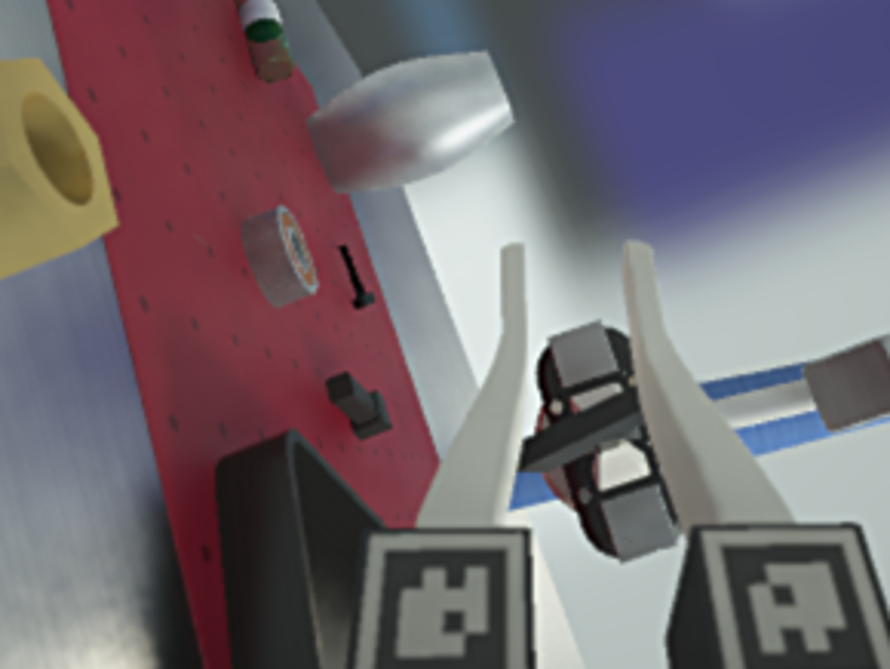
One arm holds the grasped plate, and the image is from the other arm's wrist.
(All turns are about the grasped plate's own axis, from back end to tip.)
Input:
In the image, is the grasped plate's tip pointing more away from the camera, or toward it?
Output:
toward
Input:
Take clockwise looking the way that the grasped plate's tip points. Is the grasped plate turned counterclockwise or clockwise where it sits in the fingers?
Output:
clockwise
